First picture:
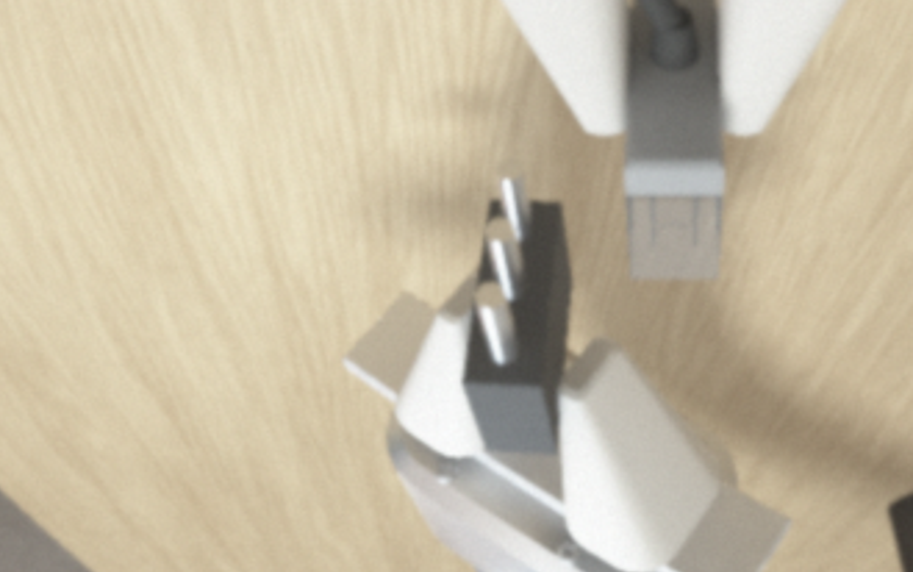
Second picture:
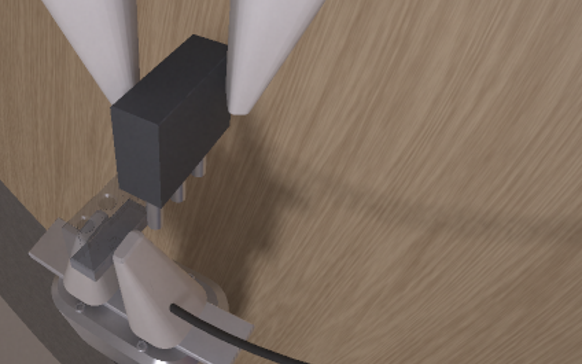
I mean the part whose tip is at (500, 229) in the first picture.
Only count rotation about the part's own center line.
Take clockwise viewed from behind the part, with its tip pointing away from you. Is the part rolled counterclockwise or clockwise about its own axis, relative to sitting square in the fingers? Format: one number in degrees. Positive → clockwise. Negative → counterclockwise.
31

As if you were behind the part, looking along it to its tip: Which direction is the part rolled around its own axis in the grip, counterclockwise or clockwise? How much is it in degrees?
31° clockwise
